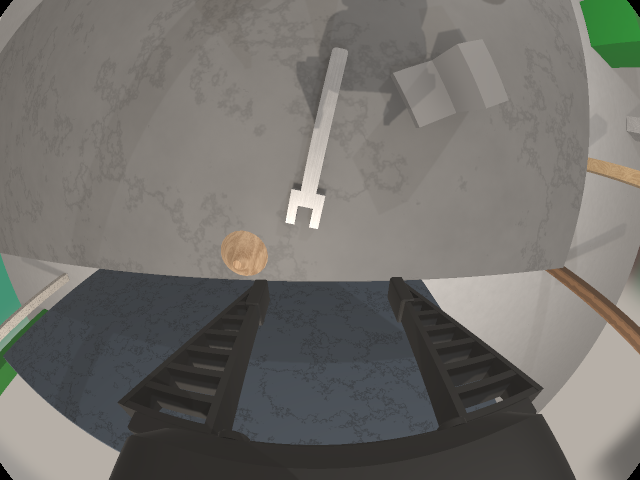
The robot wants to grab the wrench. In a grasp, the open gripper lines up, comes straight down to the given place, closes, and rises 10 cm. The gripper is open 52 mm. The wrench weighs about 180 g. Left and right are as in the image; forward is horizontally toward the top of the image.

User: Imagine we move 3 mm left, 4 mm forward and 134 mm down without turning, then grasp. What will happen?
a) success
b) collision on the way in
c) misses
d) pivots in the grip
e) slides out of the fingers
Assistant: b
